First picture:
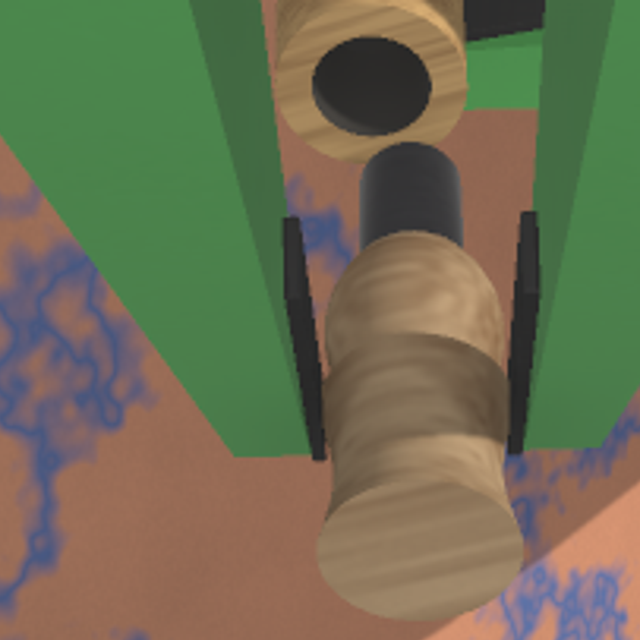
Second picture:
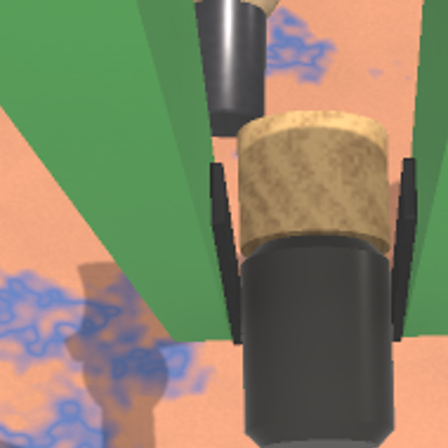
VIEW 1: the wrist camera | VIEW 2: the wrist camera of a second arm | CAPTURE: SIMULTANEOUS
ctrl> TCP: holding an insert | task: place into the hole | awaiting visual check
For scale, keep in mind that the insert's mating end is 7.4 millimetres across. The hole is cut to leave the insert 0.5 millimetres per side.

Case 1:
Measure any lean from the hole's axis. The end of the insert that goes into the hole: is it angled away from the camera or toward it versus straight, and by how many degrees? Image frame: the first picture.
Away from the camera, 2.3°

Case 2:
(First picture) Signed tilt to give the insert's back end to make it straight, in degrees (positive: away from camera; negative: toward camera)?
+2.3°

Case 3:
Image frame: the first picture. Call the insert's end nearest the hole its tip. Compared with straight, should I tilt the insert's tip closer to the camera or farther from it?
Closer to the camera.

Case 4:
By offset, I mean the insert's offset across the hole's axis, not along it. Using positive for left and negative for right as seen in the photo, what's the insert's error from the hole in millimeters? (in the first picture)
-2.6 mm

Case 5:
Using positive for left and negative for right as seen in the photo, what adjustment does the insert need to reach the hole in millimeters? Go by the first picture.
+2.6 mm

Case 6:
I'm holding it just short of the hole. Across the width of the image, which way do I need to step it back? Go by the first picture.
To the left.

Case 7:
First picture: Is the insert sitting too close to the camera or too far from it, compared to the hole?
Too far
